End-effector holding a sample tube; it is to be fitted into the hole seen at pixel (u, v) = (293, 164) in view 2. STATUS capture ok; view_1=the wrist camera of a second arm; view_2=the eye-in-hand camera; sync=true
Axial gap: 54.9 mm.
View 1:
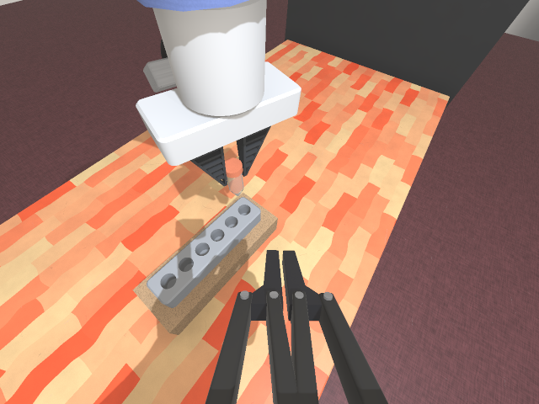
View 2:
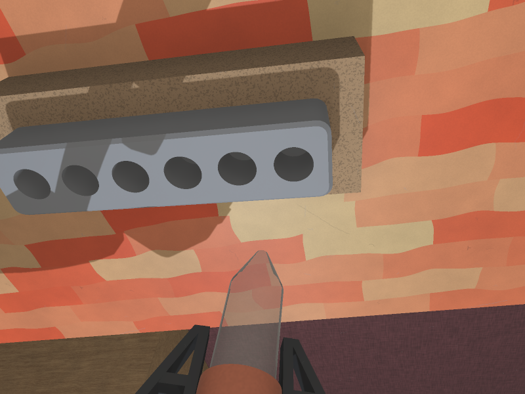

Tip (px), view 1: [238, 194]
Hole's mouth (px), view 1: [244, 209]
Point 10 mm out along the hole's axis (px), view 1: [244, 206]
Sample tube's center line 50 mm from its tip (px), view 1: [232, 168]
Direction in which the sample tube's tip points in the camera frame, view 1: [-0.01, 0.53, 0.85]
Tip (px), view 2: [262, 254]
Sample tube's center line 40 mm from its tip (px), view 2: [245, 358]
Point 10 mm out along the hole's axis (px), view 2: [293, 176]
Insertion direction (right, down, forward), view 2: [0.07, -0.58, 0.81]
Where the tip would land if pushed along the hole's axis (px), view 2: [270, 173]
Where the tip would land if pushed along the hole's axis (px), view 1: [240, 216]
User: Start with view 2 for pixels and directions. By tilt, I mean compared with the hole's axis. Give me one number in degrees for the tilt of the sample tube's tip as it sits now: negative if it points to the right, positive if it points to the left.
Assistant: -2°
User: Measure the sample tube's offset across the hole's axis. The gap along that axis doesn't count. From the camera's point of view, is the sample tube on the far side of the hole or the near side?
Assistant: The far side
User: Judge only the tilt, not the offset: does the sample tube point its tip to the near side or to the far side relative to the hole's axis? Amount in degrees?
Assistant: 0°
